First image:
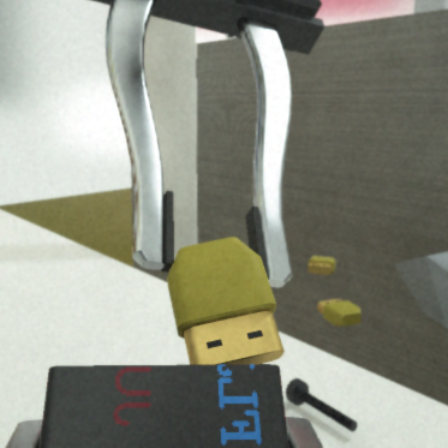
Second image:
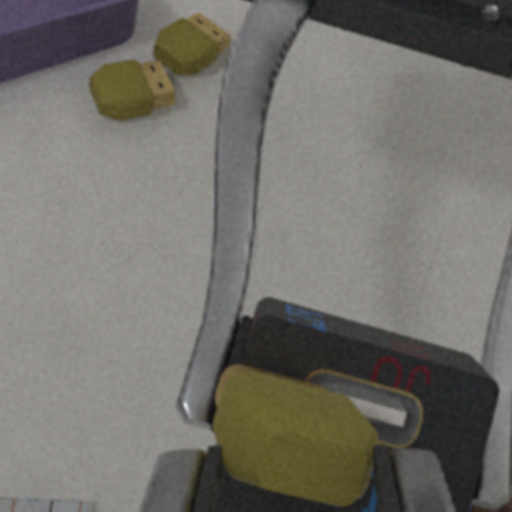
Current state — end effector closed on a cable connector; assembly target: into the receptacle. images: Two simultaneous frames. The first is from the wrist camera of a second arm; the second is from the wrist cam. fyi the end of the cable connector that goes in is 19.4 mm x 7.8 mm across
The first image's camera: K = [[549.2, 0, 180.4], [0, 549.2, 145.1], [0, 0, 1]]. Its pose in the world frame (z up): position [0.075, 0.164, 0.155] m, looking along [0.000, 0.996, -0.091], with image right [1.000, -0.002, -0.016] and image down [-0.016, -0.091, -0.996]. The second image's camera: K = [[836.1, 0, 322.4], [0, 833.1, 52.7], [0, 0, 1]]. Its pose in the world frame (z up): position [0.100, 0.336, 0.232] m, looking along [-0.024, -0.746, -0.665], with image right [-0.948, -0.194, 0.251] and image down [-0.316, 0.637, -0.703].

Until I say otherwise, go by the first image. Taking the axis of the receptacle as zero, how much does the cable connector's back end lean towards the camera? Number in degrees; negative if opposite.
0.9

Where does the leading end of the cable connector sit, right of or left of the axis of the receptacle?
Right

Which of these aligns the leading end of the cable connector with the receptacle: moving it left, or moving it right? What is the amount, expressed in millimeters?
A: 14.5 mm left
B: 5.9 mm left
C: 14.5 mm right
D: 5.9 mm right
A

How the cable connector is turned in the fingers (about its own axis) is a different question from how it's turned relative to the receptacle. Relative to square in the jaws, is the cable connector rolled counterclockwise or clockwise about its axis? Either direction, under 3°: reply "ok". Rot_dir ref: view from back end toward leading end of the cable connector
Clockwise
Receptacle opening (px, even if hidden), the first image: (167, 379)
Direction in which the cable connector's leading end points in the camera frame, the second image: [-0.25, 0.05, 0.97]

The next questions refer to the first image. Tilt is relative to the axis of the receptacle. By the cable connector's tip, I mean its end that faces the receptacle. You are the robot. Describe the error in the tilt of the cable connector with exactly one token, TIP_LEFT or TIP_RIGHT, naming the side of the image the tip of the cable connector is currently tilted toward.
TIP_RIGHT

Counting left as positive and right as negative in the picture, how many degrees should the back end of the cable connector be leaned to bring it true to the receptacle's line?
-11.5°
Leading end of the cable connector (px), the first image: (238, 364)
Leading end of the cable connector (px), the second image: (274, 398)

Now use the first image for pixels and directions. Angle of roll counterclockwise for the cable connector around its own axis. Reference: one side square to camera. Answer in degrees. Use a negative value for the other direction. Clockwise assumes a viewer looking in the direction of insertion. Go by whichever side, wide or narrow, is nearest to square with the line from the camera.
8.3
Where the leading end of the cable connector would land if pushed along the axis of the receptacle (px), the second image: (274, 393)
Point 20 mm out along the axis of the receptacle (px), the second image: (375, 453)
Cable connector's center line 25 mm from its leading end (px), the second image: (310, 464)

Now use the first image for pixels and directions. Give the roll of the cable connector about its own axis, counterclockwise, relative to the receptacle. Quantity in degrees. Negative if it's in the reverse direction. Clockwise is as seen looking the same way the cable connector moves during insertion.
-1.8
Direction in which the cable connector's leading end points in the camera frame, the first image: [0.21, 0.79, -0.57]
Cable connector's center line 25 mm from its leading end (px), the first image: (209, 254)
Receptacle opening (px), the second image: (360, 408)
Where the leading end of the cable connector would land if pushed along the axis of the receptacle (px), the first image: (239, 380)
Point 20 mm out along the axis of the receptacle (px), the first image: (167, 283)

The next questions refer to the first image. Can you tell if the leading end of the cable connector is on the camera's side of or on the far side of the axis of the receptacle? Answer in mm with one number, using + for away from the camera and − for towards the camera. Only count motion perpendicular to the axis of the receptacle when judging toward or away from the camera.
2.3
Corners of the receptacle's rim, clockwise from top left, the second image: (310, 367), (424, 400), (411, 449), (296, 417)

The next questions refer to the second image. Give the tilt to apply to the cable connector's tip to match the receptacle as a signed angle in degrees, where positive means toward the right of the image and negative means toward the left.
+10.4°
